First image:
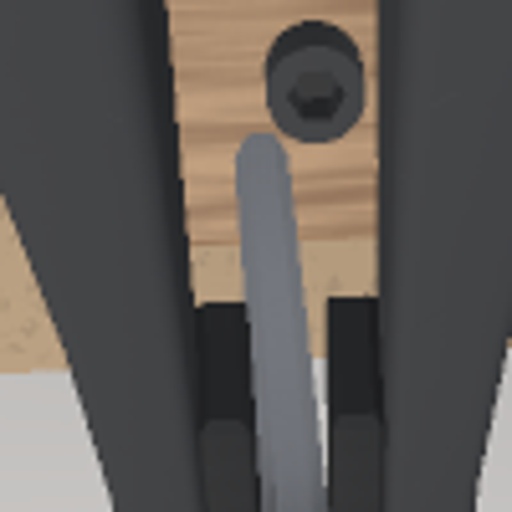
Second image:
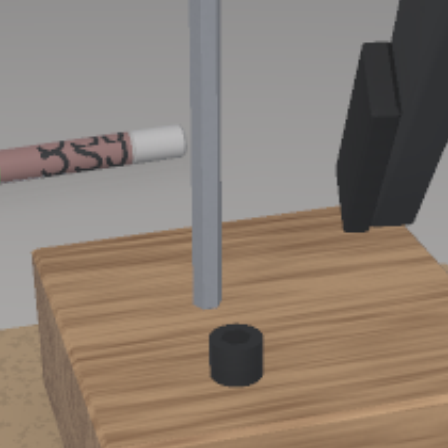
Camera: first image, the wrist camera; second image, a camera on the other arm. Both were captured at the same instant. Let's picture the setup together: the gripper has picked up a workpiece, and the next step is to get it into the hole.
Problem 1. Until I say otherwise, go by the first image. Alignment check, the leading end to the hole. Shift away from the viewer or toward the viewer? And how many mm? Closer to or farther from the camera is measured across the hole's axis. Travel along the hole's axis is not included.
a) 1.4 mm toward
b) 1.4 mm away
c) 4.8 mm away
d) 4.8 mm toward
a
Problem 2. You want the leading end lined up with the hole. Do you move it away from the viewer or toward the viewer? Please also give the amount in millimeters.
Toward, 1.4 mm
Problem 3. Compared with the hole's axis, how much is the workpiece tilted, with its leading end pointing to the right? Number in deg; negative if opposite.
-0.7
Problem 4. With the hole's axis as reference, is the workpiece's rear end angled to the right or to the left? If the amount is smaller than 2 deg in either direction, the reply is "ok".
ok
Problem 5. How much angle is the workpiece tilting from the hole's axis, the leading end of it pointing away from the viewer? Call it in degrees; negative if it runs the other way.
-1.2
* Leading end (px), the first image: (261, 155)
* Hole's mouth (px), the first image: (316, 95)
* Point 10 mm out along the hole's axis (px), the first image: (322, 151)
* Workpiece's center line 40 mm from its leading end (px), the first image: (288, 449)
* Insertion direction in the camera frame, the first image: [-0.03, -0.57, 0.82]
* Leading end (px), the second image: (207, 303)
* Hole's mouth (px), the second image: (235, 337)
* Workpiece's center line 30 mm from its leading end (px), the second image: (205, 66)
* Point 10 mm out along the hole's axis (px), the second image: (234, 265)
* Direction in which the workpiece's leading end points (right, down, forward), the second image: [0.04, 0.86, 0.51]
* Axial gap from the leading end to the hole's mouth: 6.1 mm
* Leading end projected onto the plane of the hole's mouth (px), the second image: (208, 347)
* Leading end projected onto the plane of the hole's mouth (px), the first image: (259, 121)
